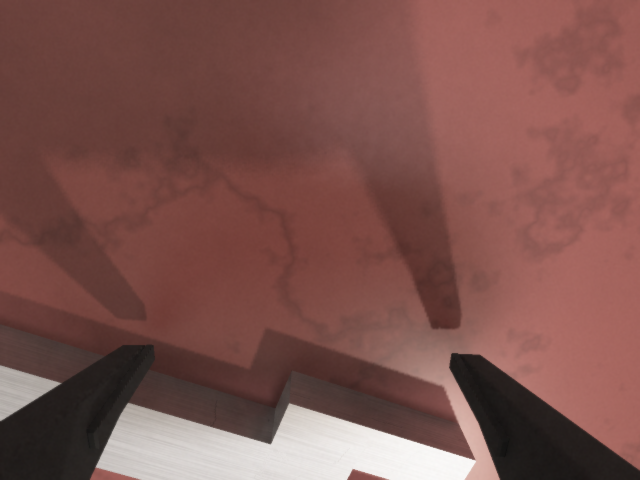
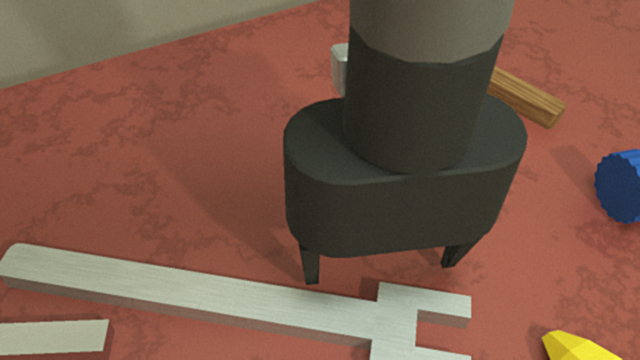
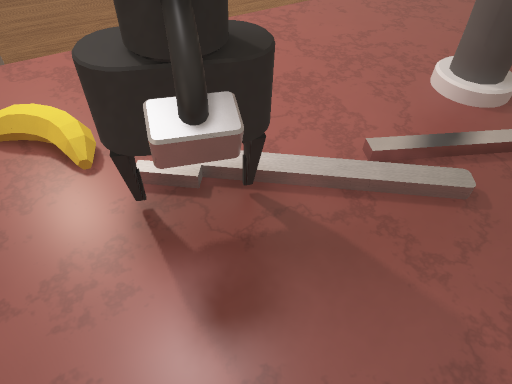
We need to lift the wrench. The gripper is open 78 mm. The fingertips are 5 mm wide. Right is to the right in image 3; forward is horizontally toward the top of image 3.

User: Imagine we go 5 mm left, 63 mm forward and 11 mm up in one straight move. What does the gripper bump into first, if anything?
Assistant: The wrench
